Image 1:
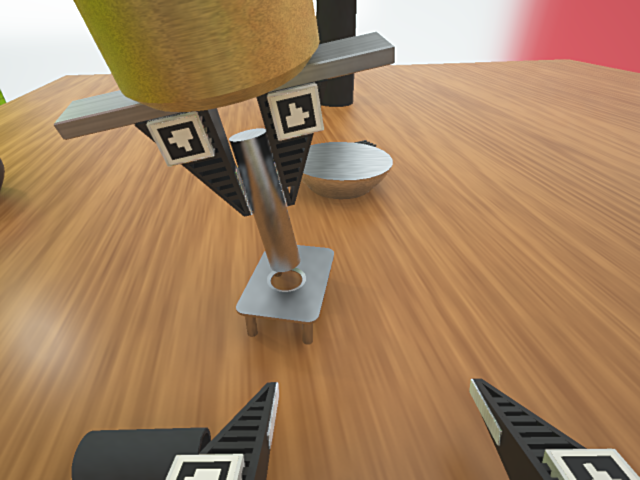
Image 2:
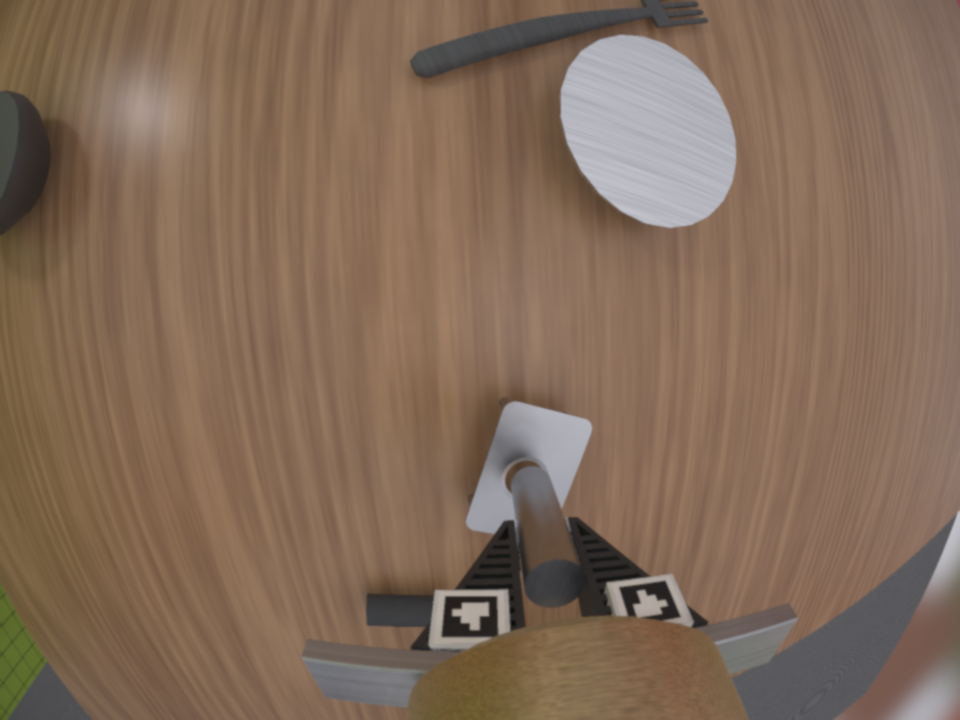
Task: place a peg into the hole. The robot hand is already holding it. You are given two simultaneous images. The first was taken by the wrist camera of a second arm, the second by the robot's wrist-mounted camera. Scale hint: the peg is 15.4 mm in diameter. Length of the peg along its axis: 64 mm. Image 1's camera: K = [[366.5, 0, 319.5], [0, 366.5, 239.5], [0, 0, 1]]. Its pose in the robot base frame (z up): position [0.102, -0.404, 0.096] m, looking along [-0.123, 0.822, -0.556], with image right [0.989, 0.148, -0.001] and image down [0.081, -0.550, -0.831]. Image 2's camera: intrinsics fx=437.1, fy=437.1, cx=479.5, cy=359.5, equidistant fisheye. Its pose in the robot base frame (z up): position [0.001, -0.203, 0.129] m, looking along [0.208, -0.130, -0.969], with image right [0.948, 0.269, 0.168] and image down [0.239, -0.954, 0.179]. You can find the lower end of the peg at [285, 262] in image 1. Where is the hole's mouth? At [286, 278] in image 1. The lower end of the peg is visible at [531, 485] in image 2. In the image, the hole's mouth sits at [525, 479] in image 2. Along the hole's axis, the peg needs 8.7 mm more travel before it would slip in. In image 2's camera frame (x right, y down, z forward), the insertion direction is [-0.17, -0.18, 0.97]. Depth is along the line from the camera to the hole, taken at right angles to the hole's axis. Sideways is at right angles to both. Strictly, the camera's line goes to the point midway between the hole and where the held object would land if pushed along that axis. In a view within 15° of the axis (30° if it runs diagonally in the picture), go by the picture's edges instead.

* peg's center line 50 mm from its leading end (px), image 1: [257, 167]
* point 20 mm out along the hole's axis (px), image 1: [284, 245]
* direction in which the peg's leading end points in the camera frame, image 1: [0.19, 0.84, 0.51]
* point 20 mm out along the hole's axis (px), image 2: [539, 503]
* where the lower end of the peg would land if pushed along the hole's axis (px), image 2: [525, 475]
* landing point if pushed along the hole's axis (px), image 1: [286, 276]
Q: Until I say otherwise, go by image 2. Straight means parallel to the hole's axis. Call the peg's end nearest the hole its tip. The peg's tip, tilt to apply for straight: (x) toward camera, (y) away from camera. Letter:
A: x
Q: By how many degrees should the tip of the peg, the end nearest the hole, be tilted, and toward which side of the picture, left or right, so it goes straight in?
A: 7° to the left
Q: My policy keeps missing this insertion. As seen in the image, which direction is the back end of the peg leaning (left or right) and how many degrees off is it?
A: Left, 7 degrees
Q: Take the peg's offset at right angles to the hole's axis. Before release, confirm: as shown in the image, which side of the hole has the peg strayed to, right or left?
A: Right
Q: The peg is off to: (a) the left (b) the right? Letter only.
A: b
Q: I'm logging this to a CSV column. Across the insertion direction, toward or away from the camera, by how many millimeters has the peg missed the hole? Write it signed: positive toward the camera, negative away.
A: 2
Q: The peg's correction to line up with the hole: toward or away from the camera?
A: Away
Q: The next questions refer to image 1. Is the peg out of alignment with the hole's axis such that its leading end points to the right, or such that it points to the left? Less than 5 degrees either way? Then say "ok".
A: right
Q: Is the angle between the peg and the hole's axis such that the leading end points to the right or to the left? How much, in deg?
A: right, 11 degrees
